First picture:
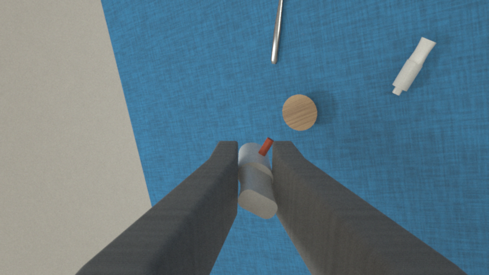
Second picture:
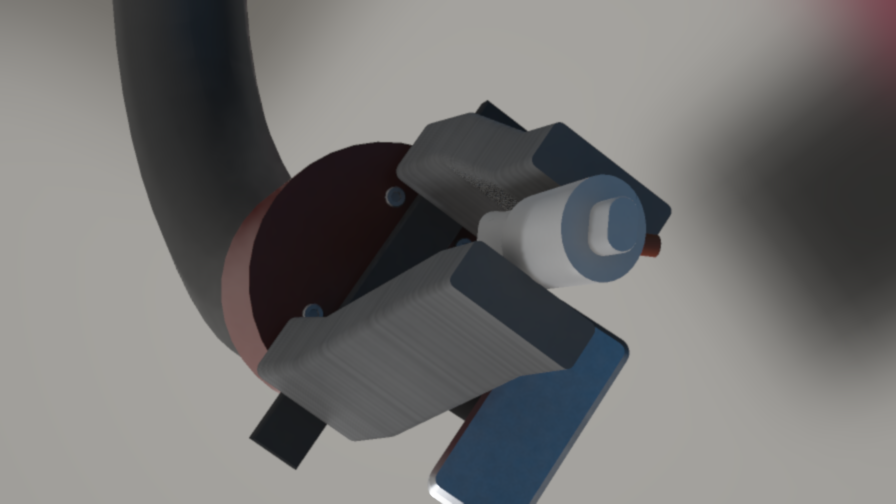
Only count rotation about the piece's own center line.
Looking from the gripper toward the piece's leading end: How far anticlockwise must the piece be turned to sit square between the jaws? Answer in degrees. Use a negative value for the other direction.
30
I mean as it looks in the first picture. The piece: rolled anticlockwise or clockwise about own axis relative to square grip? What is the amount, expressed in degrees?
Clockwise, 30 degrees
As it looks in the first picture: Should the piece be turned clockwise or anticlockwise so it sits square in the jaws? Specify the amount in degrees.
Anticlockwise, 30 degrees
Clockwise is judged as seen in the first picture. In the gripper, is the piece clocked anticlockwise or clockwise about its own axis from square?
Clockwise
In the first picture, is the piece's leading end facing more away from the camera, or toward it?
Away
